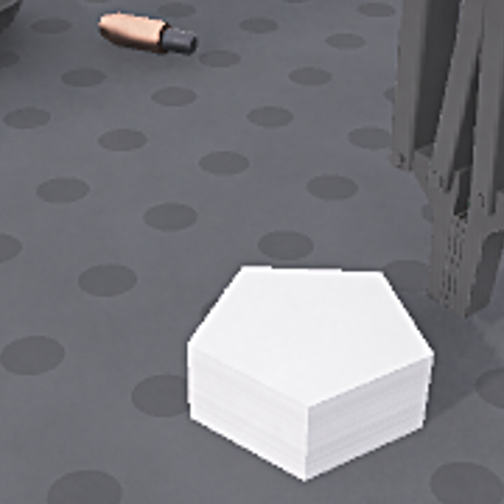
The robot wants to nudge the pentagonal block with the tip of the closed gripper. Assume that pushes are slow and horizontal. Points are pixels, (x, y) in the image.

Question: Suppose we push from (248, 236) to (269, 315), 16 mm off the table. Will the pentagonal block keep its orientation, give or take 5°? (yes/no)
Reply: no
